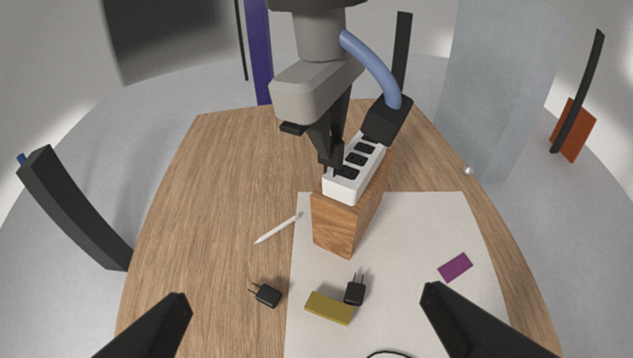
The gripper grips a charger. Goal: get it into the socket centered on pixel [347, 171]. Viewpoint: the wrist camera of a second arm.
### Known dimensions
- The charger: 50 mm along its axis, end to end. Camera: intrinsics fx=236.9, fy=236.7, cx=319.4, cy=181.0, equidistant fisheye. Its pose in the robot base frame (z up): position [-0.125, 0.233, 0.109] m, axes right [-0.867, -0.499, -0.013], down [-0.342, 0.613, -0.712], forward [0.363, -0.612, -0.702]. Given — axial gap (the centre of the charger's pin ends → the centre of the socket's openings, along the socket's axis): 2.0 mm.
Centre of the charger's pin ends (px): (329, 174)
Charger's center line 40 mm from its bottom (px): (330, 147)
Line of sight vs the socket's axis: 48.0°
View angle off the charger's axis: 49.9°
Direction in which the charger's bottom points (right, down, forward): [0.00, 0.74, 0.67]
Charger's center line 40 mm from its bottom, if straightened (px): (330, 148)
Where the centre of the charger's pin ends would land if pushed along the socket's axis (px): (329, 175)
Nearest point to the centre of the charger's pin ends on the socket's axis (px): (347, 170)

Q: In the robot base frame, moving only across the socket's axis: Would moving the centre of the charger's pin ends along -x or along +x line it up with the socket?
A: -x

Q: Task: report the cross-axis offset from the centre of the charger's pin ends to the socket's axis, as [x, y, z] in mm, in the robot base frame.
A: [-16.0, -17.3, 0.0]

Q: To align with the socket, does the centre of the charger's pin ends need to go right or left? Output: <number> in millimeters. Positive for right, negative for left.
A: 21.7

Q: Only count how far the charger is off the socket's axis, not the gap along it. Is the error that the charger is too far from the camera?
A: No

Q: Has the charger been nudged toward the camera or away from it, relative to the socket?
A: Toward it

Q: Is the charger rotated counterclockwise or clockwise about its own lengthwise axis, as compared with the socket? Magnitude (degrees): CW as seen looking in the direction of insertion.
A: Hard to tell from this view: probably between 19.0° clockwise and 12.0° counterclockwise. I'd look again from closer, or from another side.
